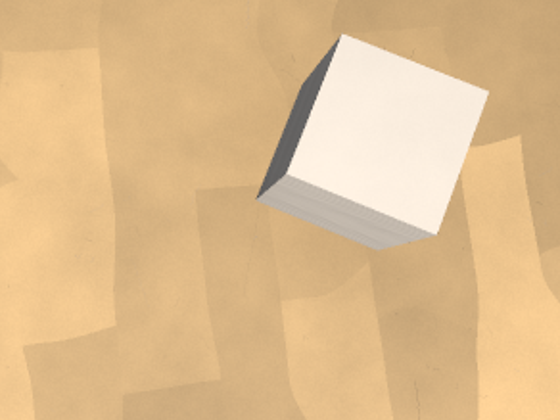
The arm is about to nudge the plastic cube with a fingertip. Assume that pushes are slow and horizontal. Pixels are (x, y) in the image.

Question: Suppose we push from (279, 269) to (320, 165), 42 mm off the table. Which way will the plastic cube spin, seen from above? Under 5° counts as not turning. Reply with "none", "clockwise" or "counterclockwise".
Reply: clockwise
